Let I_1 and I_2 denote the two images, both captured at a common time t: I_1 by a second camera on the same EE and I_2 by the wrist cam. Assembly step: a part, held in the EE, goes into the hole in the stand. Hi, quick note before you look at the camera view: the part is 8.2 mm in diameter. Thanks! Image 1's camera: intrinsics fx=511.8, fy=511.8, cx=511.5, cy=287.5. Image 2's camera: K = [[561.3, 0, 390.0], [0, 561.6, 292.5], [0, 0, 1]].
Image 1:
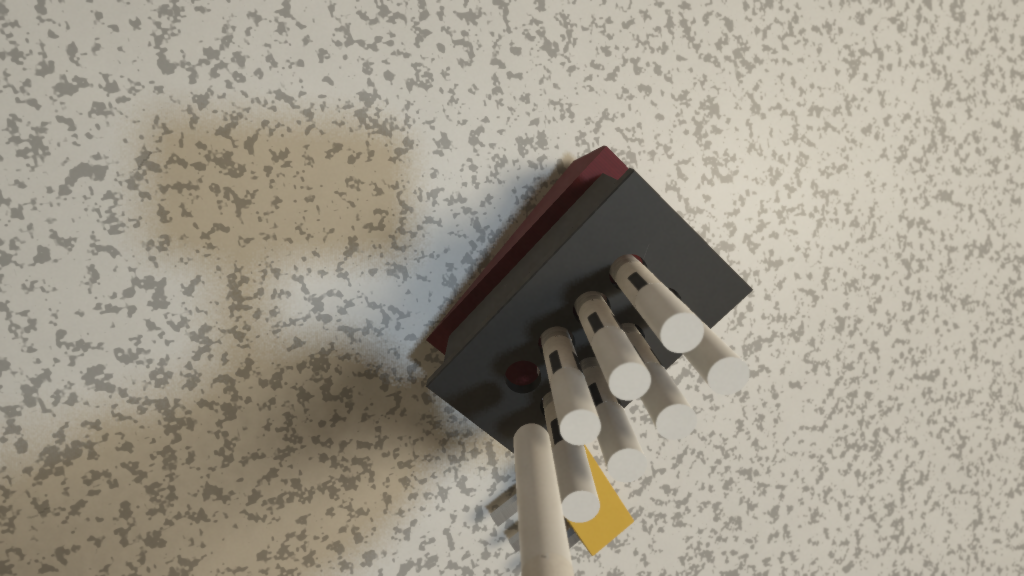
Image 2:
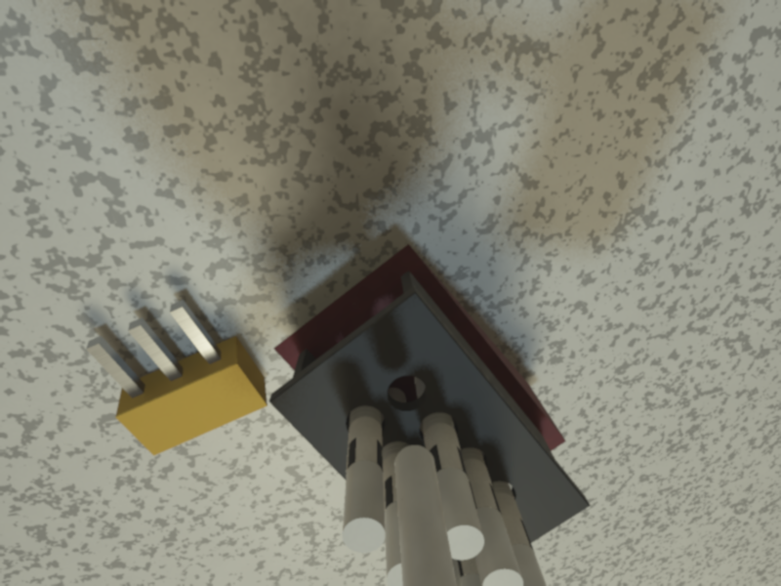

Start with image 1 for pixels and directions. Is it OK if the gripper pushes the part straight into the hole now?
Yes. It's lined up and straight, so slide it straight in.
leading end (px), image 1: (531, 437)
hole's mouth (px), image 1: (523, 377)
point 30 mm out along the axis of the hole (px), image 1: (530, 441)
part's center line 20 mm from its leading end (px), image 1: (538, 499)
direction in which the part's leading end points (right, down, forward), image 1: [-0.03, -0.31, 0.95]
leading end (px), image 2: (414, 460)
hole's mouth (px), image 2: (406, 393)
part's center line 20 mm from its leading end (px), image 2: (422, 529)
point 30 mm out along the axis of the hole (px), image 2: (416, 464)
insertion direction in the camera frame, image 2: [-0.03, -0.31, 0.95]
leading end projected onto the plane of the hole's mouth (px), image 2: (405, 394)
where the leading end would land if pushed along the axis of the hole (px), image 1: (524, 377)
